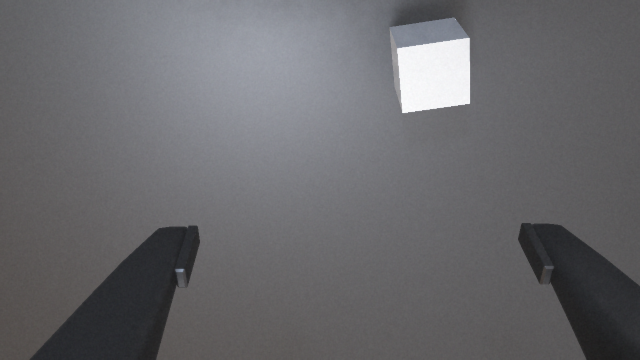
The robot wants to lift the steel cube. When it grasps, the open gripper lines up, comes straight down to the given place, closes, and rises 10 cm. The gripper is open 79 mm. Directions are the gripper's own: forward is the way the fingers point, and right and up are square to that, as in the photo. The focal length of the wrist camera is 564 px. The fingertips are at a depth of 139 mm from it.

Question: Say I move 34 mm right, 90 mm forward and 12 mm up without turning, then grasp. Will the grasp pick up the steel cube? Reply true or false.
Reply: true

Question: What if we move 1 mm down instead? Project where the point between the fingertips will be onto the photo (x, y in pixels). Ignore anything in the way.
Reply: (359, 233)

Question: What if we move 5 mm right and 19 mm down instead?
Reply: (376, 288)

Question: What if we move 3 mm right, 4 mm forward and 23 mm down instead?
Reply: (365, 290)

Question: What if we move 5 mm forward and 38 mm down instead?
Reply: (353, 325)

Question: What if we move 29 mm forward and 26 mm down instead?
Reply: (350, 241)

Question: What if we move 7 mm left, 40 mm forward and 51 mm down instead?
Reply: (327, 277)

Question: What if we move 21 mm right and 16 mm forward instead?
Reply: (434, 195)

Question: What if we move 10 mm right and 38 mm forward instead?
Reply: (383, 156)
